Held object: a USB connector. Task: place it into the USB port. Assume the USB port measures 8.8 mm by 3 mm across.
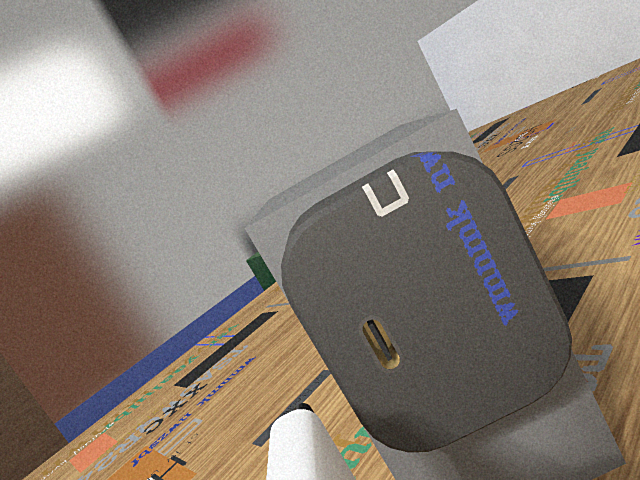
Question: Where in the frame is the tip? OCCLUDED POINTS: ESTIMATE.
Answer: (312, 426)
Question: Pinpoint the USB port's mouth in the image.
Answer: (381, 344)
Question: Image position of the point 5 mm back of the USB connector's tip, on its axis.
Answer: (314, 449)
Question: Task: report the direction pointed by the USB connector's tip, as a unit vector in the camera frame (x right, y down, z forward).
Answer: [-0.05, -0.19, 0.98]
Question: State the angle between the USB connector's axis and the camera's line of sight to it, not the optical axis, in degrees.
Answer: 33
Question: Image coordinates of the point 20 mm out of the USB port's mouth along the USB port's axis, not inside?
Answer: (409, 419)
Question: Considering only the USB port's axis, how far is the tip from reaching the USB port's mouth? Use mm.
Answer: 7.5 mm
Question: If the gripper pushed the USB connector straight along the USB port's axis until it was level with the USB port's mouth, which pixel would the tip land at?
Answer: (312, 398)
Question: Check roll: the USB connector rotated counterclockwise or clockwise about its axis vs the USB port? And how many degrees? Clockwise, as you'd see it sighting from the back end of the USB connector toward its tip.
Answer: 1° clockwise
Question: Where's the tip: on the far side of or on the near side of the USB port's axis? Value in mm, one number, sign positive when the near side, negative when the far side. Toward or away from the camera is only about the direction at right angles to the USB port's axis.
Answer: -7.0
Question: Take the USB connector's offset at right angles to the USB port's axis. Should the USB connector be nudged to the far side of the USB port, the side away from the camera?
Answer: No
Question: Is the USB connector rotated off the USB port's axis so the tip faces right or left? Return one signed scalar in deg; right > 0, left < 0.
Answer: -2
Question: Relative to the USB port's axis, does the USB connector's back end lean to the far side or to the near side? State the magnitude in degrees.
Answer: 0°
